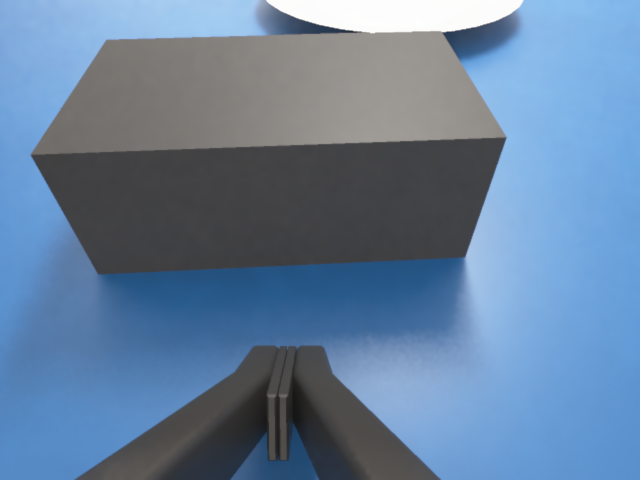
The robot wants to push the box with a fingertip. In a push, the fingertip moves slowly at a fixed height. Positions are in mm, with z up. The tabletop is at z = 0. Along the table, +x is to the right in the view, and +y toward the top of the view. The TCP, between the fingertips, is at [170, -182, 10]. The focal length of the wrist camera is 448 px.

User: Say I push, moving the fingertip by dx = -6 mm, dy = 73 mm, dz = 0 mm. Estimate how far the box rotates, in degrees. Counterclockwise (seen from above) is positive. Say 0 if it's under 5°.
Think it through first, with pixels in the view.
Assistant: The push goes from [288, 371] to [281, 206].
In the view, it goes mostly up.
The center of mass is at [280, 144]. Projected to the push's height, it's at [282, 179].
The push's line passes through the center of mass.
Pushing up, through the center of mass, slides it with almost no turn.
Answer: 0

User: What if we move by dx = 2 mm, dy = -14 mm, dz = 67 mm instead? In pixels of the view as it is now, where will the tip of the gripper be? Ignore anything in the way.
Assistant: [274, 253]

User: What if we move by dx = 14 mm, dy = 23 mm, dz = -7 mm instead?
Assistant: [334, 318]

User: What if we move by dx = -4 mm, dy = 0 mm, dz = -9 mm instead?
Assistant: [278, 384]

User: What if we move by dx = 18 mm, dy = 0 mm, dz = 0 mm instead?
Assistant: [349, 371]

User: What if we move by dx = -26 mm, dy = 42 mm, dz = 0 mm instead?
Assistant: [222, 265]

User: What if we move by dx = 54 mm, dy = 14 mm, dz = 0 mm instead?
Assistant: [460, 330]
